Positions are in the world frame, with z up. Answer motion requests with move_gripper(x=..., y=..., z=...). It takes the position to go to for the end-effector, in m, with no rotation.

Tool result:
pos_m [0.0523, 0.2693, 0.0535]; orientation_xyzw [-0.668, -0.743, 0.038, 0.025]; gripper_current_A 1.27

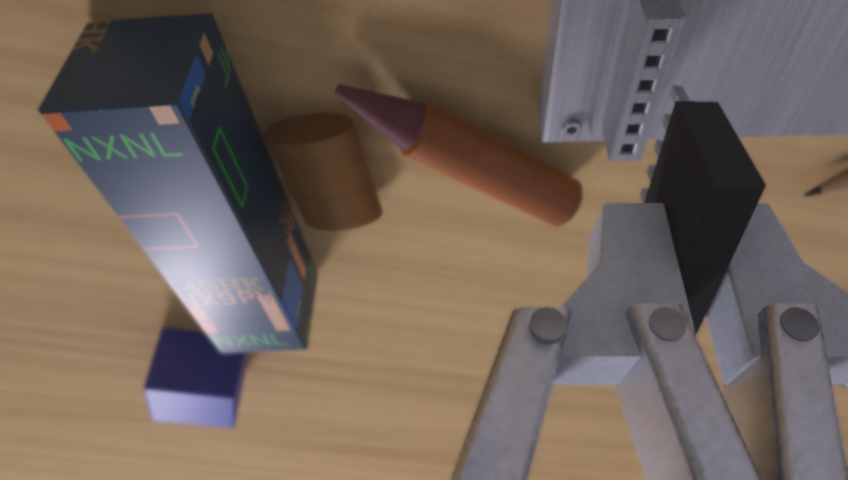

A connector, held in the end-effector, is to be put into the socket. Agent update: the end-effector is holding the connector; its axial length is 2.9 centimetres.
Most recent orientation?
[-0.668, -0.743, 0.038, 0.025]
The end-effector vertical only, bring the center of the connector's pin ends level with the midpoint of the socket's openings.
move_gripper(x=0.0523, y=0.2693, z=0.0429)
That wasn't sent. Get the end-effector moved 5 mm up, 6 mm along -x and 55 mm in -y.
move_gripper(x=0.0463, y=0.2143, z=0.0585)
